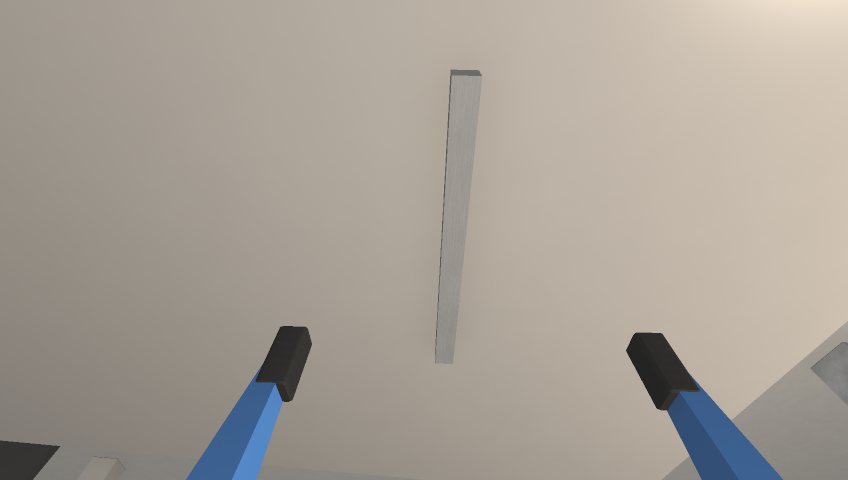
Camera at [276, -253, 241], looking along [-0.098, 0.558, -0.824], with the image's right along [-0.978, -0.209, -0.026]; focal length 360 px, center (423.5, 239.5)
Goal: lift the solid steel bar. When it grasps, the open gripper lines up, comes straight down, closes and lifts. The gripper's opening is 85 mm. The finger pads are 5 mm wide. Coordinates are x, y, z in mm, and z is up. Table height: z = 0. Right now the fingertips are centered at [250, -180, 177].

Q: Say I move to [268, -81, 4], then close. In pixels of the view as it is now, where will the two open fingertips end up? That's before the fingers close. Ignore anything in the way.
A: [344, 245] and [448, 246]

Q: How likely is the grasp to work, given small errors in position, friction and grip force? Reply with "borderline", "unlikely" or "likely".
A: unlikely

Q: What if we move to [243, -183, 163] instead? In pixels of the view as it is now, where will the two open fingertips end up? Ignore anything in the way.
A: [345, 297] and [632, 301]

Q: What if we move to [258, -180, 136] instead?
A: [321, 242] and [557, 246]

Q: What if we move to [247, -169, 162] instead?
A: [330, 324] and [597, 329]

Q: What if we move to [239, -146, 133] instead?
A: [362, 311] and [563, 315]
